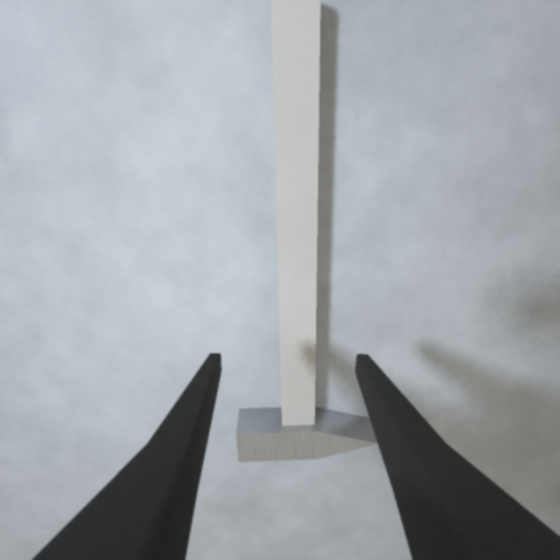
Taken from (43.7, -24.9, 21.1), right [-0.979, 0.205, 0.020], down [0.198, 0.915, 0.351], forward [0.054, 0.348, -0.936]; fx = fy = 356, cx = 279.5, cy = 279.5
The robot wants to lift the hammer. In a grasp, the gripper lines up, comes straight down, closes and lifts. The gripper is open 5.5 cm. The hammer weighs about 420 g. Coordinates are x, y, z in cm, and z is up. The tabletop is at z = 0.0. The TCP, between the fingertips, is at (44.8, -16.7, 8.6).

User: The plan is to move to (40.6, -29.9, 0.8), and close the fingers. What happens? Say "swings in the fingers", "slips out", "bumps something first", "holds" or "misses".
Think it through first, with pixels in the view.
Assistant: Open fingertips: (257, 23) and (371, 26)
Their height above the table: 0.8 cm
Way in: clear.
The fingers overlap it by 1.0 cm from their tips.
Width at the pads: 2.1 cm
Once gripped, the pads press on it head-on.
Weight: about 420 g
Center of mass: (293, 410), 22.6 cm horizontally from the middle of where it's gripped
That's more twist than the pads can resist.
Answer: swings in the fingers
